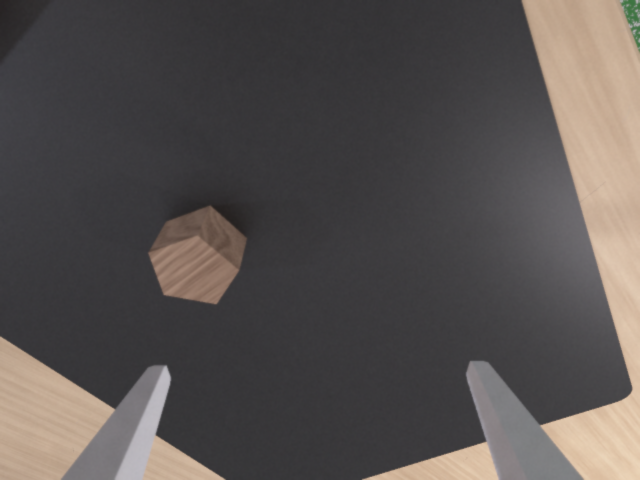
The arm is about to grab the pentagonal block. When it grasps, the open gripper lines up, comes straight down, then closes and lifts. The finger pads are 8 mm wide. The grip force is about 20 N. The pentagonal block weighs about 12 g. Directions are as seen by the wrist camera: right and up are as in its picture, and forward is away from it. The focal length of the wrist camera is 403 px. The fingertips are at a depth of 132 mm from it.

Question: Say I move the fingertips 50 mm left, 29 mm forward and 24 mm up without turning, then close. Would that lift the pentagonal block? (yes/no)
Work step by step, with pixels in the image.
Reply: Open fingertips: (70, 286) and (316, 283)
Their height above the table: 28 mm
Way in: clear.
Between the pads: nothing. They close 5 mm short of it.
Answer: no

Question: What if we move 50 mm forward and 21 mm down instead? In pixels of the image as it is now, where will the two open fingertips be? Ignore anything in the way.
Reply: (210, 381) and (427, 378)

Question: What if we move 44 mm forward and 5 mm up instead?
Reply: (206, 327) and (431, 323)

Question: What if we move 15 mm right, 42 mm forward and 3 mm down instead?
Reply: (240, 345) and (467, 342)

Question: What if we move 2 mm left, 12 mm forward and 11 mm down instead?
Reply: (175, 390) and (450, 386)

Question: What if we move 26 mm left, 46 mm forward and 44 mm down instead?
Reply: (148, 436) and (370, 433)

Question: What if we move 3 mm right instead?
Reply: (178, 371) and (478, 367)

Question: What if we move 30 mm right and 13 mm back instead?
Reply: (254, 385) and (585, 380)
